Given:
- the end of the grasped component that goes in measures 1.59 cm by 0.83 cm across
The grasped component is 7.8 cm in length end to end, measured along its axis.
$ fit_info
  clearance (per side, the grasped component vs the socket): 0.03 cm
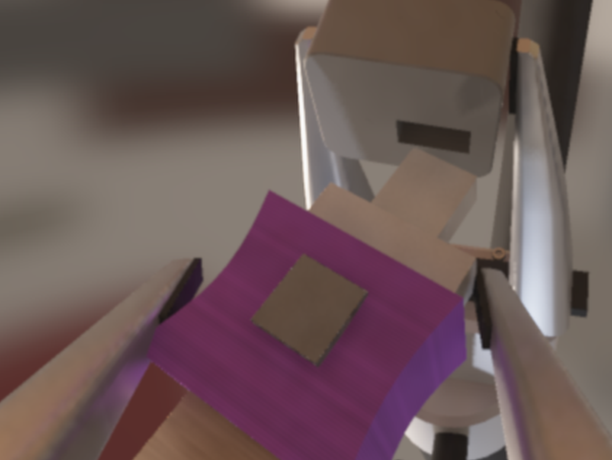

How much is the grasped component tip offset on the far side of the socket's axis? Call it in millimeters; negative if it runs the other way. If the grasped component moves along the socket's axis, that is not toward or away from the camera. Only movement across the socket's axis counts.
2.9
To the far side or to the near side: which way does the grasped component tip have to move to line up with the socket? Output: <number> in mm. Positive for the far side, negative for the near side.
-2.9
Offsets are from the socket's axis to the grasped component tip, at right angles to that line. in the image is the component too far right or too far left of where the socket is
too far right
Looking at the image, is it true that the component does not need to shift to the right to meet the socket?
Yes
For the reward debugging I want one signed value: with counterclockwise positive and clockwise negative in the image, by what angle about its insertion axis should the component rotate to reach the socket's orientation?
-4.5°
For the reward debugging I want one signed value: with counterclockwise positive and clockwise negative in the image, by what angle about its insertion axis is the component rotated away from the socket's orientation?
4.5°
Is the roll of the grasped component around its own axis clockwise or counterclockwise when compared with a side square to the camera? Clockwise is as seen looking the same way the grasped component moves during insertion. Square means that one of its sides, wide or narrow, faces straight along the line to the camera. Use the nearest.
counterclockwise
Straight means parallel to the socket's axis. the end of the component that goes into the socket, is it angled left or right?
right
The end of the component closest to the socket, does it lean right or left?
It leans right.
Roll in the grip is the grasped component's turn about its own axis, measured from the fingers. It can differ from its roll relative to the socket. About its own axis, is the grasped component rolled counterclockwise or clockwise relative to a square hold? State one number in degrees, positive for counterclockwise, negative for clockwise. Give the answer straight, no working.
8.5
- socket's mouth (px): (433, 137)
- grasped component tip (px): (446, 172)
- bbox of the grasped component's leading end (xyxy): [415, 147, 476, 196]
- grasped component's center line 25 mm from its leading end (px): (381, 262)
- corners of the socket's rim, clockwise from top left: (395, 119), (471, 131), (469, 154), (397, 142)
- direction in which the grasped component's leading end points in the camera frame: [0.53, -0.69, 0.49]
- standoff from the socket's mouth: 6.3 mm
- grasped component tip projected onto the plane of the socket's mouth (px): (451, 148)
